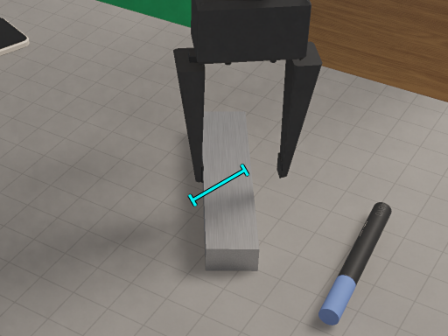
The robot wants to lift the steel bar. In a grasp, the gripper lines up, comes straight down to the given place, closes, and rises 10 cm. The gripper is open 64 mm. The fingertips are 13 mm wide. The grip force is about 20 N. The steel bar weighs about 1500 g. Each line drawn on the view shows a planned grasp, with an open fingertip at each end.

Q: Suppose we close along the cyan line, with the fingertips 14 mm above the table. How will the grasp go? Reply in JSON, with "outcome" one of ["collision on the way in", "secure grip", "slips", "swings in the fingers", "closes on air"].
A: {"outcome": "collision on the way in"}
